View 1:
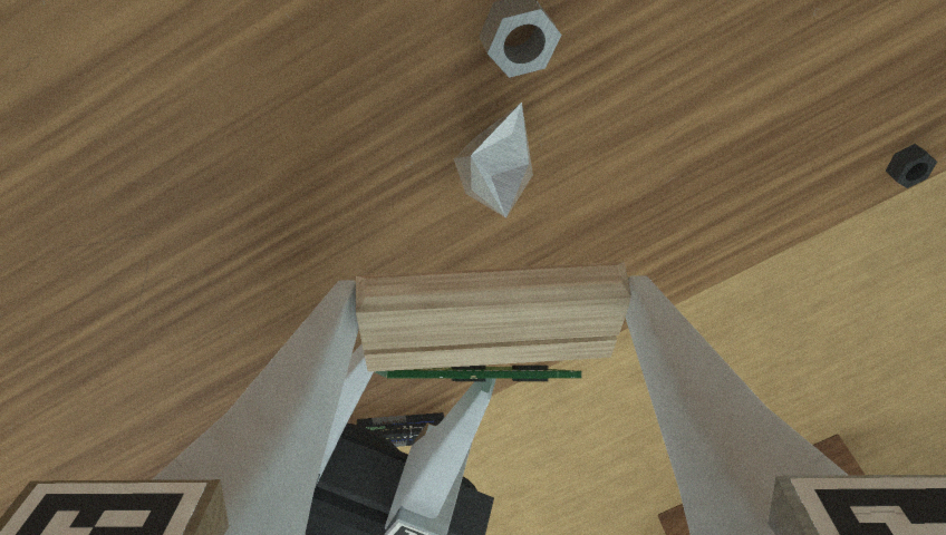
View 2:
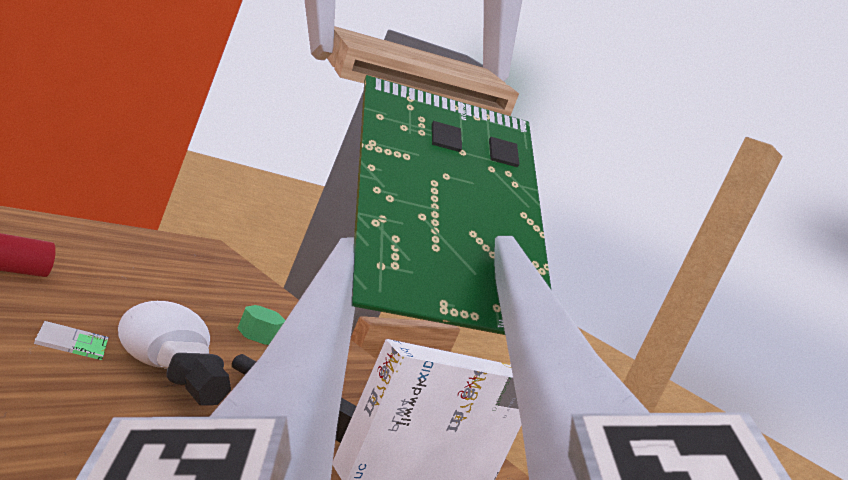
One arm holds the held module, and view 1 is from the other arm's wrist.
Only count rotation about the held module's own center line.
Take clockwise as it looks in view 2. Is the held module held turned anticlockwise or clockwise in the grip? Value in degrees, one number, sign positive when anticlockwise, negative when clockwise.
-21.8

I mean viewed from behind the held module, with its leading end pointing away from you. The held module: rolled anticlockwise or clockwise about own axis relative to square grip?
Clockwise

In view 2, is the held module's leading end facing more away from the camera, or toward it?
Away

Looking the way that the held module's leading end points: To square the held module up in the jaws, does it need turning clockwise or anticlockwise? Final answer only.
Anticlockwise
